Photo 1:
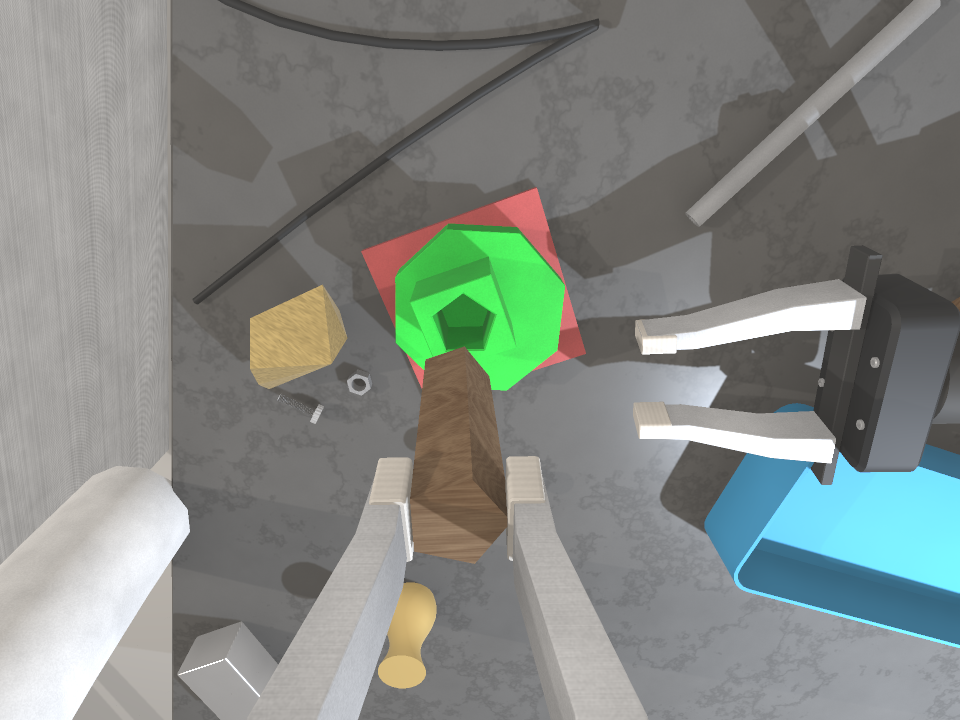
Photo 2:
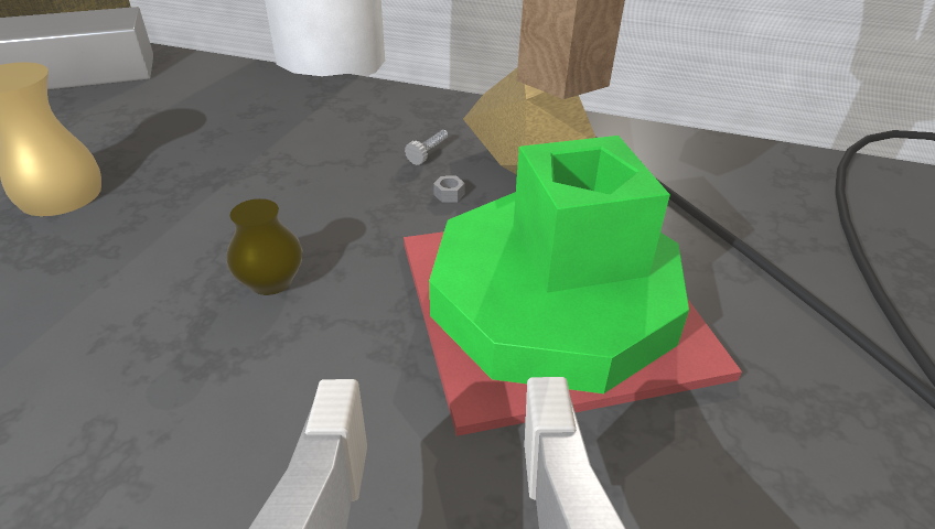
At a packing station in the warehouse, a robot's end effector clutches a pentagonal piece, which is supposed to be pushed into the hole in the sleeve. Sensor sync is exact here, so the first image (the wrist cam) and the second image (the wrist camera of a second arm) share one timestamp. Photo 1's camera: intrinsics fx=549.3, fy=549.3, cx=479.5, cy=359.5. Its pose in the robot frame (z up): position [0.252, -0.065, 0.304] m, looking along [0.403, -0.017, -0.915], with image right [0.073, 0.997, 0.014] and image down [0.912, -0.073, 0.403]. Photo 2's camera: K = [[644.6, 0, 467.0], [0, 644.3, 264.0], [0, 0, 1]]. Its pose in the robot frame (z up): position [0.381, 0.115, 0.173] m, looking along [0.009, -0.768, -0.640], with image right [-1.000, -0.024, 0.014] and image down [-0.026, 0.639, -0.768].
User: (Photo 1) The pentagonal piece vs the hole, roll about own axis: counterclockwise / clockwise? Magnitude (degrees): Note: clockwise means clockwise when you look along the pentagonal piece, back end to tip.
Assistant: clockwise, 19 degrees
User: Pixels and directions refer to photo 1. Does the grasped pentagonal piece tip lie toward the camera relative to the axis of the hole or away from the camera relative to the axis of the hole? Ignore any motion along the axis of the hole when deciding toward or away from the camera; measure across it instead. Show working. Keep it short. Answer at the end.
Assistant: Photo 1: tip at (454, 377), hole at (464, 325)
Photo 2: tip at (562, 76), hole at (590, 168)
Let g be the gap along the axis, d the offset away from photo 1's camera, and s the offset to the right in photo 1
s ≈ -3.0 mm
In photo 1 it looks 22.7 mm out along the axis: 0.35 g + 0.94 d + 0.02 s = 22.7
In photo 2 it looks 27.2 mm out along the axis: 0.86 g - 0.03 d - 0.51 s = 27.2
Solving: g = 30.3 mm, d = 12.9 mm
Final answer: away
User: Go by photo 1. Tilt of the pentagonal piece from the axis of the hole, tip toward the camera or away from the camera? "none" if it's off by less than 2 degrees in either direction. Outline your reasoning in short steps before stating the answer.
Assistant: Tip at (454, 377)
50 mm back along its center line: (455, 437)
If it were straight, that would be at (450, 438)
The difference has a component of 1.8 px toward the camera
At about 2.44 px/mm, that's 1.8 / 2.44 = 0.7 mm
Its back end leans asin(0.7 / 50) = 1° that way, so its tip points away from the camera
Final answer: none
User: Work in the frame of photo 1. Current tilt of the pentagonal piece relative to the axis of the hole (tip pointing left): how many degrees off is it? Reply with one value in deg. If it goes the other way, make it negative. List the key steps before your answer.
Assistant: Tip at (454, 377)
50 mm back along its center line: (455, 437)
If it were straight, that would be at (450, 438)
The difference has a component of 4.8 px right
At about 2.85 px/mm, that's 4.8 / 2.85 = 1.7 mm
Its back end leans asin(1.7 / 50) = 2° that way, so its tip points left
Final answer: 2
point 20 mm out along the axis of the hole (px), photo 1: (463, 340)
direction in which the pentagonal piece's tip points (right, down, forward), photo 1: [-0.05, -0.39, 0.92]
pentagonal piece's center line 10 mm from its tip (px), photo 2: (566, 46)
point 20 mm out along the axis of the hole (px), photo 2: (599, 114)
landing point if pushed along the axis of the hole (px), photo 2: (552, 160)
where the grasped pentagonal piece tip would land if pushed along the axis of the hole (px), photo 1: (456, 350)
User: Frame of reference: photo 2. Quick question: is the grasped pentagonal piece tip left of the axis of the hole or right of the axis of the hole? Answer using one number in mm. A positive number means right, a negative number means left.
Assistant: -13.2
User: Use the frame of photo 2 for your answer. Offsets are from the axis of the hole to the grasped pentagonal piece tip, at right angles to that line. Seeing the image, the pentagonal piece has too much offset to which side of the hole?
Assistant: The left
